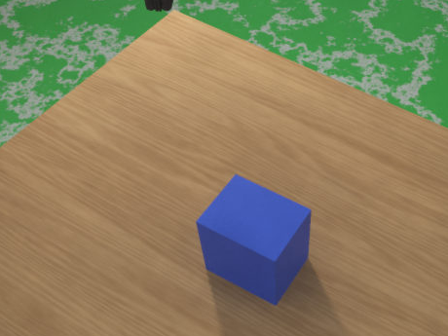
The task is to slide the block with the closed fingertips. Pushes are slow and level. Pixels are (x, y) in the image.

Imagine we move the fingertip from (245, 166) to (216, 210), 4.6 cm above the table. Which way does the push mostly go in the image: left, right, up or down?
down

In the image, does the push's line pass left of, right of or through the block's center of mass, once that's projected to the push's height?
Left of it

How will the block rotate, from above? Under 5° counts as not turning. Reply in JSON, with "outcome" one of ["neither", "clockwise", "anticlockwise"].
{"outcome": "anticlockwise"}
